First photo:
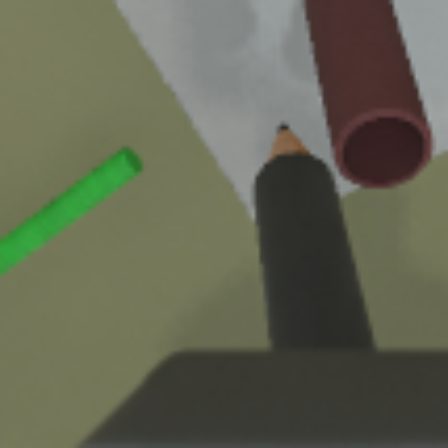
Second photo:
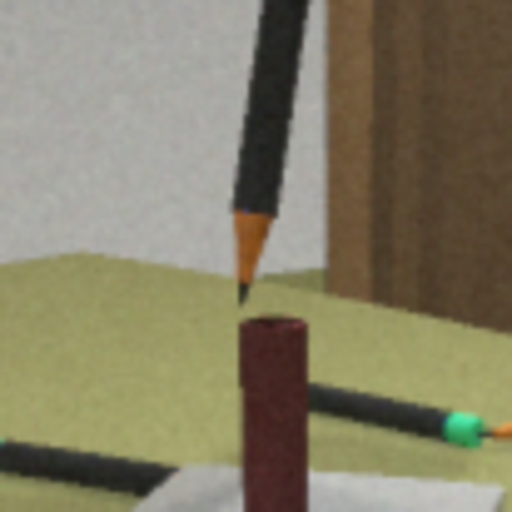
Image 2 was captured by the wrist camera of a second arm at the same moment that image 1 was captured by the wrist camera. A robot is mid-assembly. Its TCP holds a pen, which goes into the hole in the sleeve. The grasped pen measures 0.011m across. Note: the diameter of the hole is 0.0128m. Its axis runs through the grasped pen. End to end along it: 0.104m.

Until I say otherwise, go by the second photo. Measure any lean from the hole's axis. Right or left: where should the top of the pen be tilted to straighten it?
left
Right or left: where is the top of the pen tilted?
right
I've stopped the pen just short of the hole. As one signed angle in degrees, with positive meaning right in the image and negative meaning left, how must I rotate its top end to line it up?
-8.7°
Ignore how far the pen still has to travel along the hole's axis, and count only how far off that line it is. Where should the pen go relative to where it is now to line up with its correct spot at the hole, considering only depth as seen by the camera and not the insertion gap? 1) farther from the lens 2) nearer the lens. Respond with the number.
2
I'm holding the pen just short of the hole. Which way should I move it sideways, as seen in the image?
Right.
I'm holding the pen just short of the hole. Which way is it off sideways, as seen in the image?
Left.
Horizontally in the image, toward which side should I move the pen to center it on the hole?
The right.
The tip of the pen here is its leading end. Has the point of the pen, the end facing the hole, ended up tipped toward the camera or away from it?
Toward the camera
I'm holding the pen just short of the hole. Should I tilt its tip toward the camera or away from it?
Away from the camera.
